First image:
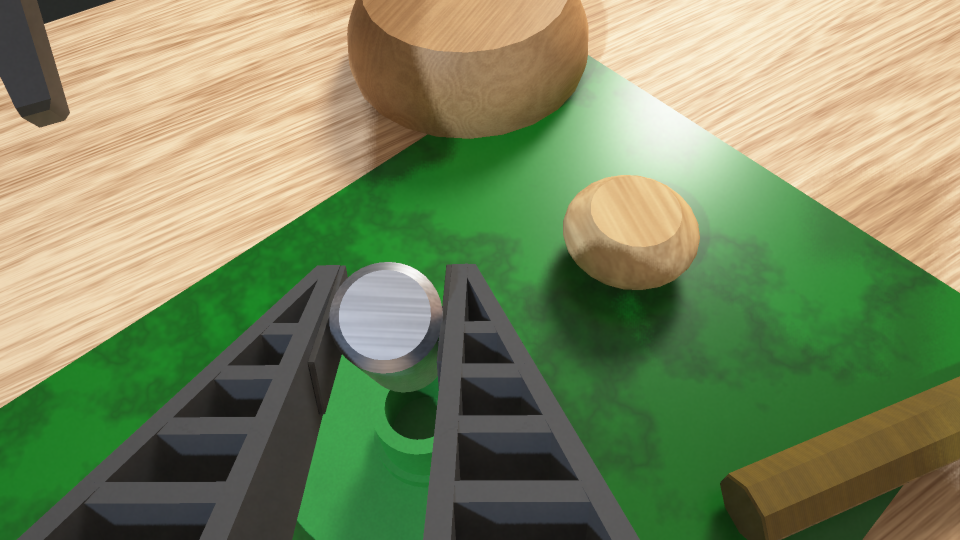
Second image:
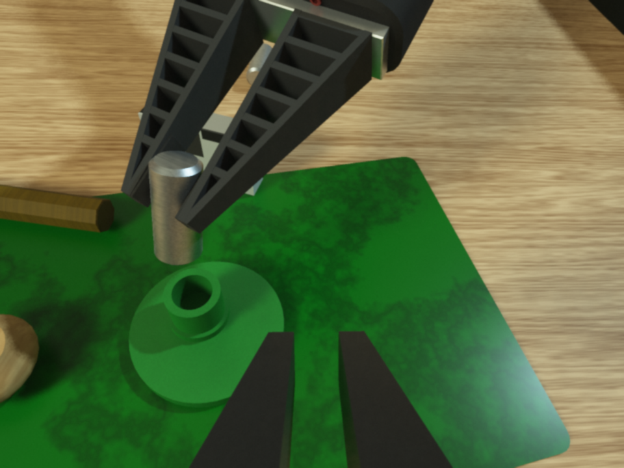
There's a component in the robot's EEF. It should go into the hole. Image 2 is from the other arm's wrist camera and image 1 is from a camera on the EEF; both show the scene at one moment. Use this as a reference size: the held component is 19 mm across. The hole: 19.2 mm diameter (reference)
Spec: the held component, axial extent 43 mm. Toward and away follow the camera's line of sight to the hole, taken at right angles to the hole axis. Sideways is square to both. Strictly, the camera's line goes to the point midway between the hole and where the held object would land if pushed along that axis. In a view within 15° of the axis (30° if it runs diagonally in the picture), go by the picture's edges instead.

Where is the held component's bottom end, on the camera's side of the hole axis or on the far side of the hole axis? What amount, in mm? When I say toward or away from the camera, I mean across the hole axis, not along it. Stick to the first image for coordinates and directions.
0 mm

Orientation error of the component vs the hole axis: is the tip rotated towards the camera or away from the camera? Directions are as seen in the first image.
away

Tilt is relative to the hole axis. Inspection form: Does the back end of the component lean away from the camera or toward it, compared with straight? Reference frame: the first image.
The back end leans 19° toward the camera.
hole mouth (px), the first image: (420, 404)
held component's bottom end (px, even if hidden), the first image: (405, 350)
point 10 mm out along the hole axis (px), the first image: (416, 390)
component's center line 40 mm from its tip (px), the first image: (387, 317)
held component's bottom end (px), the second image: (178, 253)
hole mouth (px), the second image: (192, 291)
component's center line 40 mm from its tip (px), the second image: (176, 167)
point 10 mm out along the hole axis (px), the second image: (188, 281)
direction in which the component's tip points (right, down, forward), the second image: [-0.16, 0.81, 0.56]
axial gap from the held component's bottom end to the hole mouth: 32 mm
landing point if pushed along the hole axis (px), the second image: (192, 292)
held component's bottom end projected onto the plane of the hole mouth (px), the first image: (420, 404)

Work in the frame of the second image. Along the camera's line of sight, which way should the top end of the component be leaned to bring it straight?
Toward the camera

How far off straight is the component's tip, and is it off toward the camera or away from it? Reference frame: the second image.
14°, toward the camera
